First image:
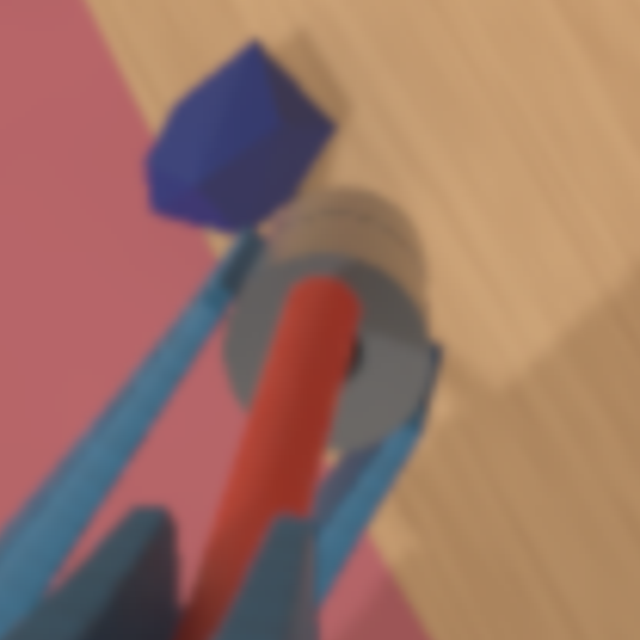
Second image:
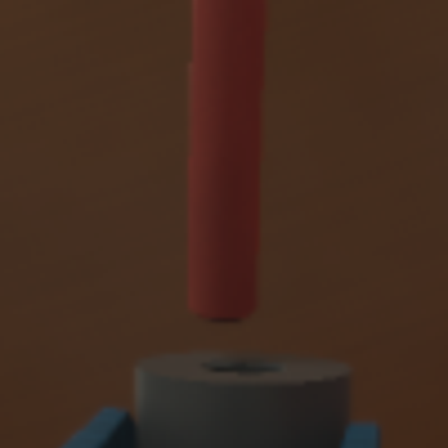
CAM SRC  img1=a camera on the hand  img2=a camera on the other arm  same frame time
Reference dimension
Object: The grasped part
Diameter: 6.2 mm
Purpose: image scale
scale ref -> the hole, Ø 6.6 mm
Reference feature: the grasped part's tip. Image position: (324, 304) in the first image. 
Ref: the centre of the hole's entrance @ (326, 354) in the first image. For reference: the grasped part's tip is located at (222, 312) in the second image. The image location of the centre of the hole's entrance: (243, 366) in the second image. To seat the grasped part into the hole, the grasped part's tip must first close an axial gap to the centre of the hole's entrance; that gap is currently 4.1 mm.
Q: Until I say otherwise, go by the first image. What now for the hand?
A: Swing the grasped part's back end 5.3° to the right and 15.2° toward the top of the picture, pivoting on its tip. Move the grasped part 5.4 mm toward the bottom of the picture. Then slide it straight in.
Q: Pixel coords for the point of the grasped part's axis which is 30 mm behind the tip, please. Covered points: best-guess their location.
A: (267, 498)
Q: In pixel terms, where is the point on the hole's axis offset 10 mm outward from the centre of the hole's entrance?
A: (321, 382)
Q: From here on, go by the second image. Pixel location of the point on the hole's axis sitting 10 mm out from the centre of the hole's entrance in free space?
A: (243, 251)
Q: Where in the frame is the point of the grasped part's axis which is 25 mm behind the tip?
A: (228, 38)
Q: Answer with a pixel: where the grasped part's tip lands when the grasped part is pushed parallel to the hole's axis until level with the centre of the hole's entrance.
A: (222, 357)
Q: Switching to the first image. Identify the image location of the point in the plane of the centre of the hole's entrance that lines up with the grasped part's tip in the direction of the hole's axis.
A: (326, 294)
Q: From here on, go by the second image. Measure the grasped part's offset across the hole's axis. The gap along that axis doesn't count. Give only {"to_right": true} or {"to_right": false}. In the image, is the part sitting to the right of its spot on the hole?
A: {"to_right": false}
